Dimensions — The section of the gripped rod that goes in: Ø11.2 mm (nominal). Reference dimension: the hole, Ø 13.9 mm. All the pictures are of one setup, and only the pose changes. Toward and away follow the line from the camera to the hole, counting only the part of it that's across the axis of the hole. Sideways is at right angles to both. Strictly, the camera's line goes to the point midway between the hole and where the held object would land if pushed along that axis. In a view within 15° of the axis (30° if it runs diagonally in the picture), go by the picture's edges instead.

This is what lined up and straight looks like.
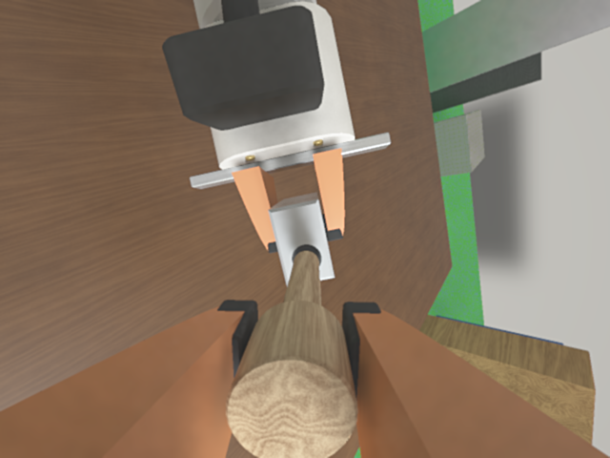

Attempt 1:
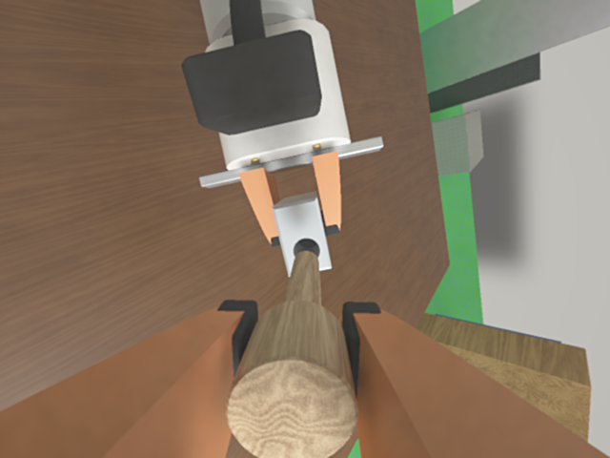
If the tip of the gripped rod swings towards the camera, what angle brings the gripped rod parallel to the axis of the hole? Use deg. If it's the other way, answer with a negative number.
0
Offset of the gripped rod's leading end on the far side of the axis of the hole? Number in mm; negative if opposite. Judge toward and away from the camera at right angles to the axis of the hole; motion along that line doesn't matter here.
-0.2
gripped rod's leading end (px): (306, 263)
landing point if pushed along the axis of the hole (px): (307, 250)

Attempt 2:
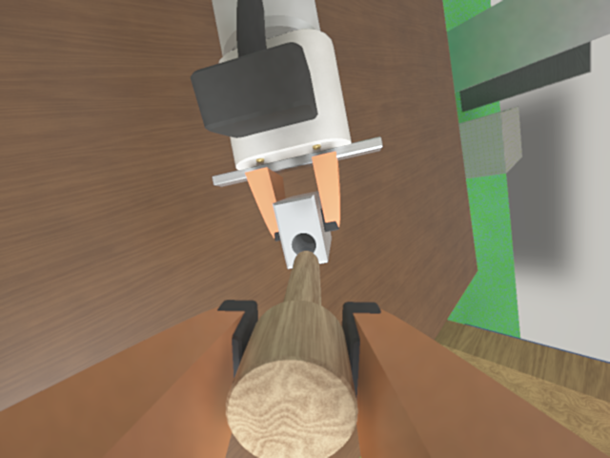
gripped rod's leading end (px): (306, 263)
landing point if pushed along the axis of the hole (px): (313, 246)
